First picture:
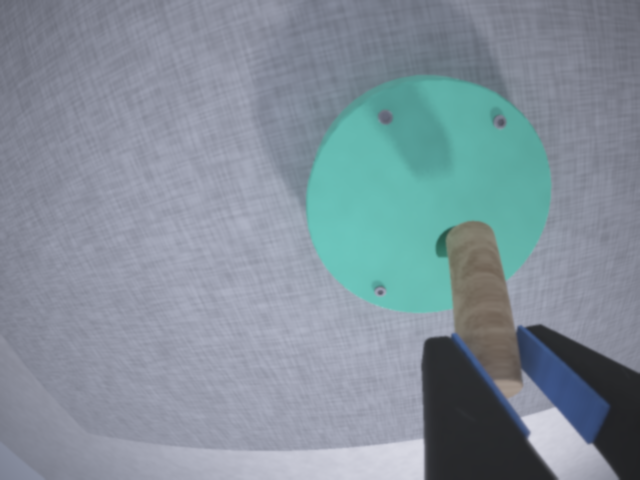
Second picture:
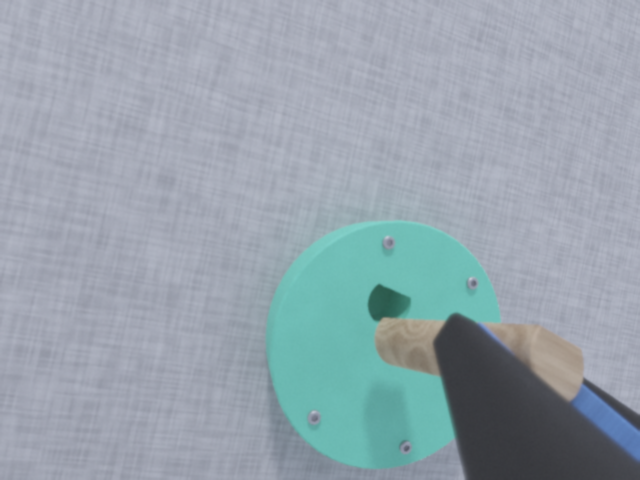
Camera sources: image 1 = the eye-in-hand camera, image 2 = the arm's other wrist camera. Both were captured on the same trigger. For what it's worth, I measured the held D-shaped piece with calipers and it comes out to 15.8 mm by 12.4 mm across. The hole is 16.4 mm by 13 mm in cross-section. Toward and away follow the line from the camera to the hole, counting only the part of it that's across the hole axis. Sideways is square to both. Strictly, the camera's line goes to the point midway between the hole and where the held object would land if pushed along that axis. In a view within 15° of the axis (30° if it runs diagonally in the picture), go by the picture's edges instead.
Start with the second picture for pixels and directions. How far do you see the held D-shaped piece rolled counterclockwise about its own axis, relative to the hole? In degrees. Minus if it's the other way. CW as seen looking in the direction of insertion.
-2
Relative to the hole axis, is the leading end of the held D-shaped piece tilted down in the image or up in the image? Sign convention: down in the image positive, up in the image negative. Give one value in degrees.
+16
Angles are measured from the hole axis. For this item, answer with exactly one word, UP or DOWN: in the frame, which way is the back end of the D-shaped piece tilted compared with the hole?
UP
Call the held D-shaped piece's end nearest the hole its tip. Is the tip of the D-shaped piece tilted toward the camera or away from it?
toward
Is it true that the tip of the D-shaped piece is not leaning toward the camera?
No
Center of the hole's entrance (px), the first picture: (457, 245)
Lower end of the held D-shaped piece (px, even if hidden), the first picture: (470, 238)
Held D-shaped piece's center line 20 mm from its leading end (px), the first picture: (479, 289)
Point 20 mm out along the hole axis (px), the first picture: (473, 278)
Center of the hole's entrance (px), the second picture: (389, 303)
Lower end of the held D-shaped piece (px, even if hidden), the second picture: (394, 339)
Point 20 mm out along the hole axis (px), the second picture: (418, 317)
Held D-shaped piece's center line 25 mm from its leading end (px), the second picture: (456, 347)
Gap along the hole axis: 11.9 mm
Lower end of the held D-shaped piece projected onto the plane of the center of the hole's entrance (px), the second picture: (379, 328)
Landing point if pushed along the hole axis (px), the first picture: (460, 221)
